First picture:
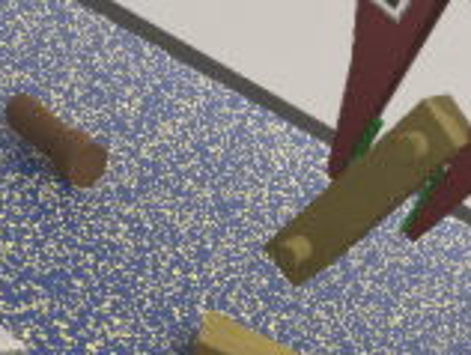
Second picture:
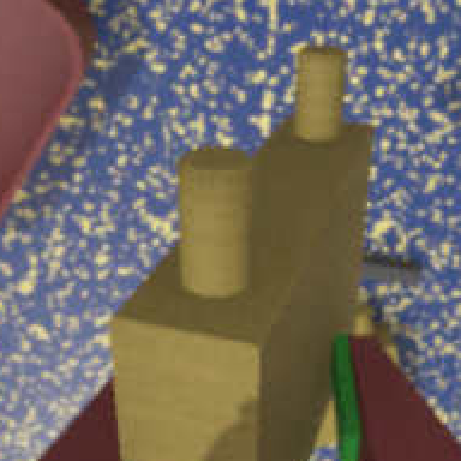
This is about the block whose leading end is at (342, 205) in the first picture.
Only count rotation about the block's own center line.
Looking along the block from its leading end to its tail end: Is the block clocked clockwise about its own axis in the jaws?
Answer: yes
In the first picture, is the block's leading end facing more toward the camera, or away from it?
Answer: toward
